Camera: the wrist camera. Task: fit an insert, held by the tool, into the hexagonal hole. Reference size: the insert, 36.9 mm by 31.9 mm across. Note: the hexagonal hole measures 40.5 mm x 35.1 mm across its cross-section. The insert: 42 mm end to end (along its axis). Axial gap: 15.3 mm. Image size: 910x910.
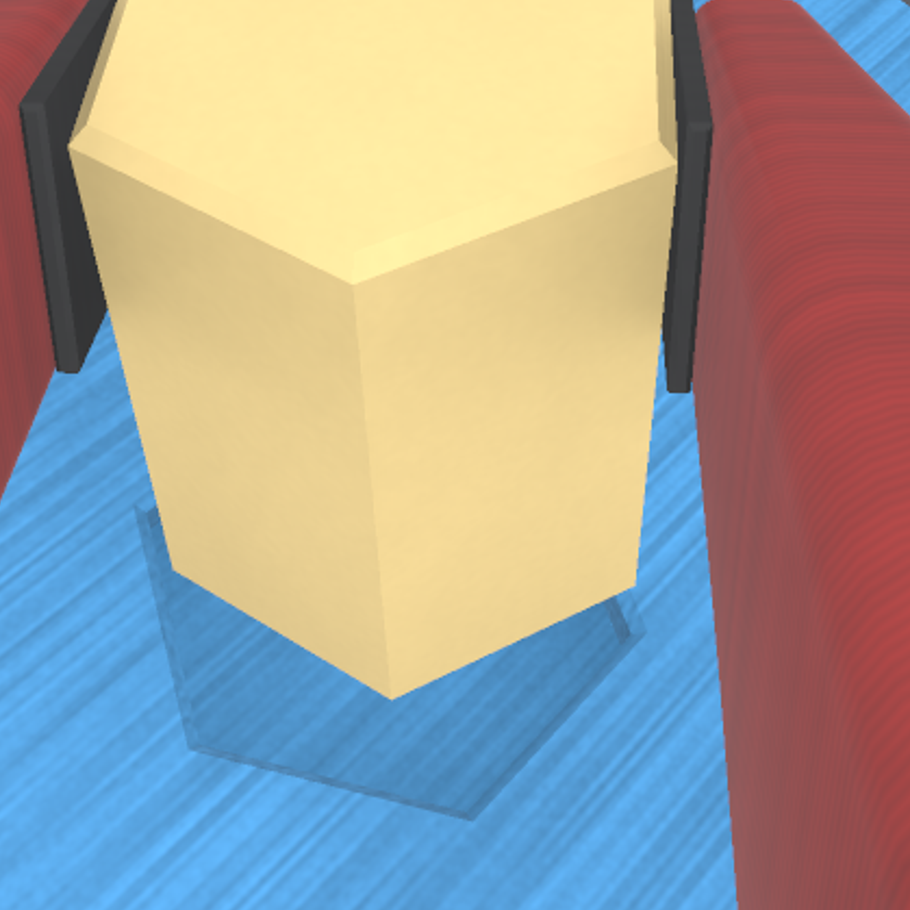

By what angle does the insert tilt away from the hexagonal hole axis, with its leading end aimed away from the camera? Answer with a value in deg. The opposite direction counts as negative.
-2

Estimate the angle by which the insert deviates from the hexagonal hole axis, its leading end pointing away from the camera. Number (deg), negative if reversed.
-2

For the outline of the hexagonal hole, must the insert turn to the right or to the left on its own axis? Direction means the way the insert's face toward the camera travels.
right

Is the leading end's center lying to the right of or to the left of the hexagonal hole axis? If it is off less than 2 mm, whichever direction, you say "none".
none

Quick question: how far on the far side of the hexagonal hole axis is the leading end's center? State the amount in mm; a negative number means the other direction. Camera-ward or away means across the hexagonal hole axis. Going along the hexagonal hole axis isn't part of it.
-1.1

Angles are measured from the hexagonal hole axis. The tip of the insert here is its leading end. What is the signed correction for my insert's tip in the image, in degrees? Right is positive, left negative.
-9°
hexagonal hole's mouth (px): [389, 567]
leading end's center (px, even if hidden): [414, 477]
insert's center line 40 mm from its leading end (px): [388, 54]
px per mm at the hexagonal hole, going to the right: 12.4
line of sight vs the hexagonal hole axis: 30°
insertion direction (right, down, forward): [-0.16, 0.67, 0.73]
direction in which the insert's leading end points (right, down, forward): [0.00, 0.72, 0.70]
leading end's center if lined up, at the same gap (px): [411, 463]
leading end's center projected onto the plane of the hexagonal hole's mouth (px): [392, 580]
